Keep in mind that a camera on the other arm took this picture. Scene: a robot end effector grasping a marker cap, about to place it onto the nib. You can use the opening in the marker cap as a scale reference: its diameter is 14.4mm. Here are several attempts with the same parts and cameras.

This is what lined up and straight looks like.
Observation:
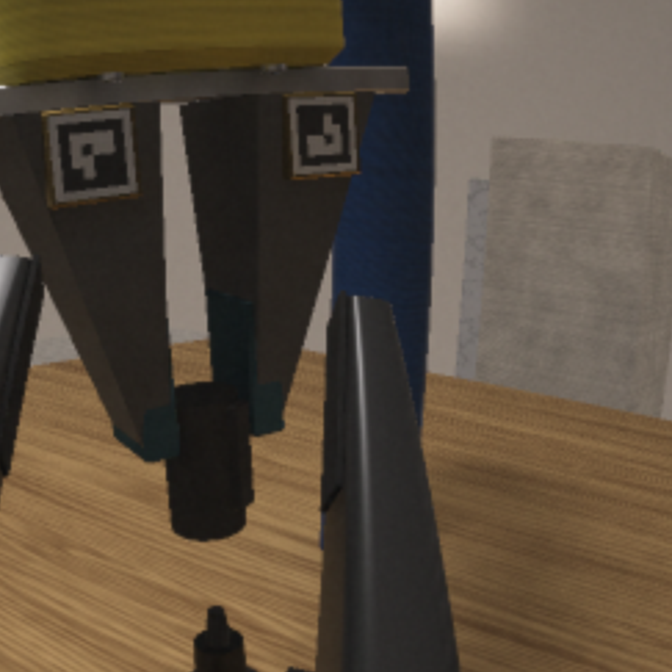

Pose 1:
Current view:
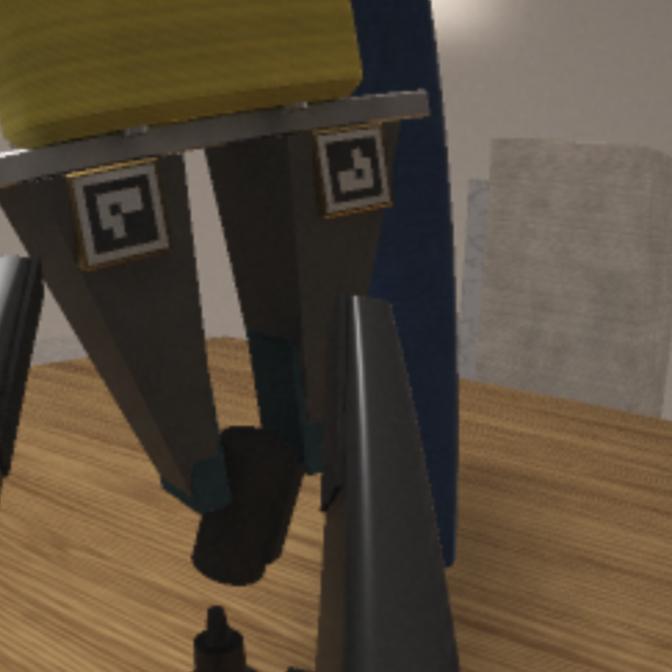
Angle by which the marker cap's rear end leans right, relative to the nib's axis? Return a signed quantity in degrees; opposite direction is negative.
16

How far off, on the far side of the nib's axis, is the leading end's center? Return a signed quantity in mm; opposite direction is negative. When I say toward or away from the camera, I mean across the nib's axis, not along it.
-3.2

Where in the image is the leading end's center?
[227, 565]

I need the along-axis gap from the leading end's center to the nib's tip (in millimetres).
13.5

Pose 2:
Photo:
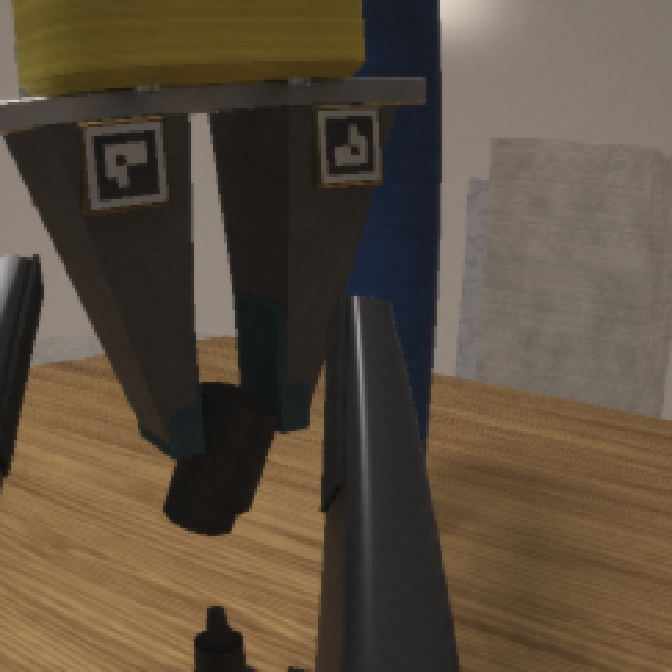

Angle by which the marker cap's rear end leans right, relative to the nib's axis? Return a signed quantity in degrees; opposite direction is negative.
20

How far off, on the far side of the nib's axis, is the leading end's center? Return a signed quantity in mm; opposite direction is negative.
7.2

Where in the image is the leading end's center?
[197, 518]

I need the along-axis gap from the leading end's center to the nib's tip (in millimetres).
21.1

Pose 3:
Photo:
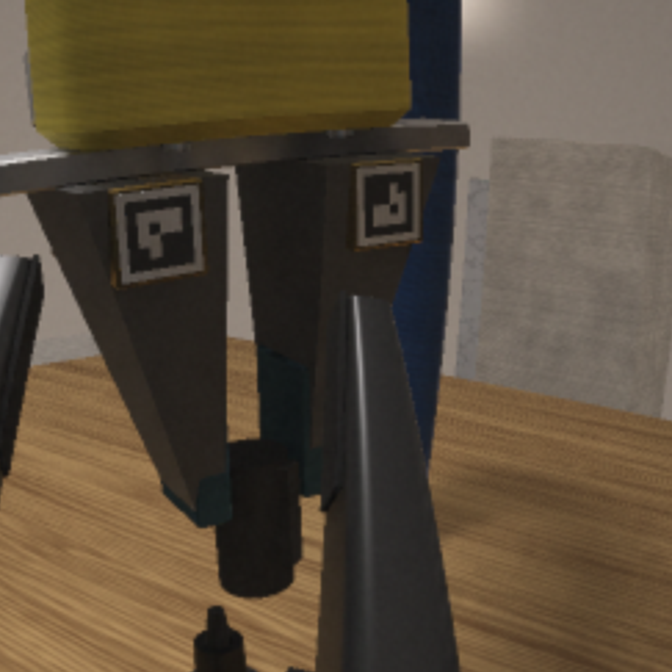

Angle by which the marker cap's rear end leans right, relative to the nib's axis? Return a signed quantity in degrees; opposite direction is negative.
-1

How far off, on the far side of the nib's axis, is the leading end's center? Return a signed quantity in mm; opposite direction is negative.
-4.4

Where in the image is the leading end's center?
[256, 579]

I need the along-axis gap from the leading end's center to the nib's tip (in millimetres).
9.9

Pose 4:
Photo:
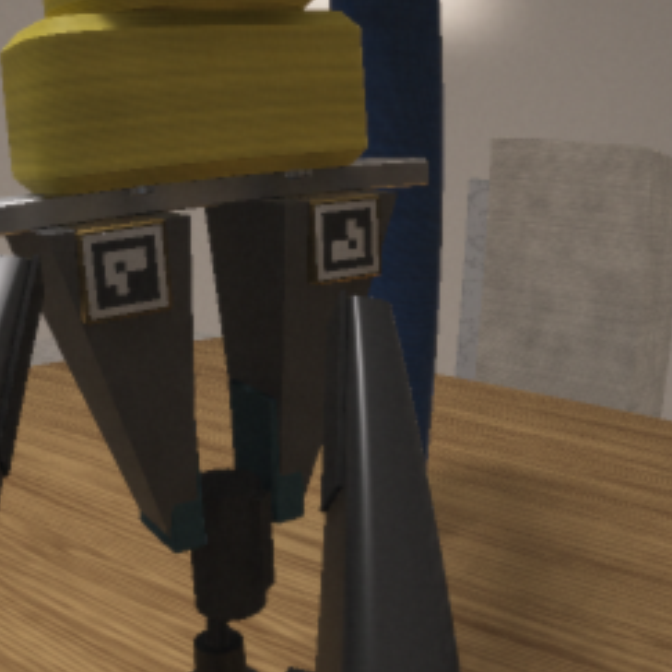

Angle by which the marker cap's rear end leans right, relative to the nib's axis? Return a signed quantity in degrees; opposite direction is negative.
0

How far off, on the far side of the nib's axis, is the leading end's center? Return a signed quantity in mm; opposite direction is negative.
0.5

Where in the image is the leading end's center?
[231, 603]

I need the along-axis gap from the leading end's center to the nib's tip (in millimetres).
1.2

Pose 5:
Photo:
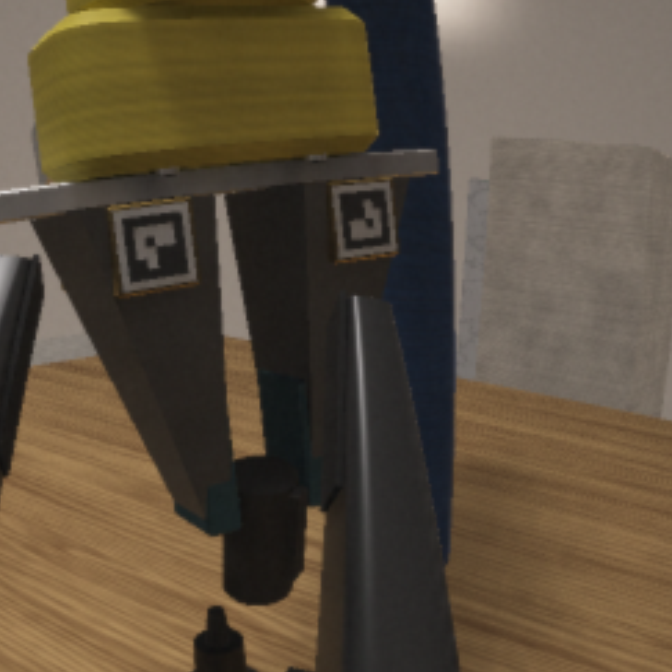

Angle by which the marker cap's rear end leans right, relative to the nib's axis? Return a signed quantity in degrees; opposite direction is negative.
4

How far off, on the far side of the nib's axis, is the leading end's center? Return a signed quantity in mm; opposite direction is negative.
6.1

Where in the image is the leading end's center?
[257, 584]

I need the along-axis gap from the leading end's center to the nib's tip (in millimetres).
2.7
